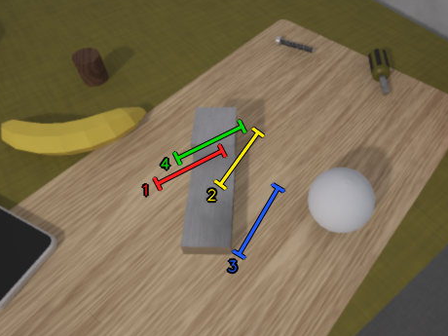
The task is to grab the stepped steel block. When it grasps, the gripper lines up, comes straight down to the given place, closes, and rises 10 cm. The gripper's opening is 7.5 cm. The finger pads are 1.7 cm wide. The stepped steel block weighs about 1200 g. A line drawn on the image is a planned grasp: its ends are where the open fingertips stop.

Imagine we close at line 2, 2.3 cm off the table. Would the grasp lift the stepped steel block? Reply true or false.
false
